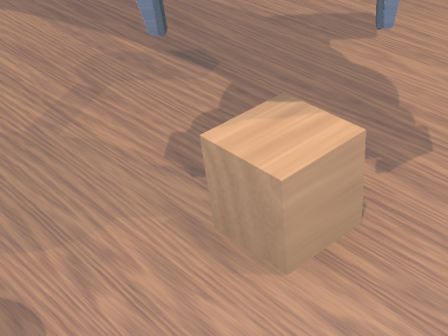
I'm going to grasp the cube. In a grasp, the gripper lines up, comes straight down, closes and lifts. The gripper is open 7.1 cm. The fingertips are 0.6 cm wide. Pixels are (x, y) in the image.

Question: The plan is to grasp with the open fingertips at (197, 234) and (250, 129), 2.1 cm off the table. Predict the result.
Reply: It slips out as the fingers close.
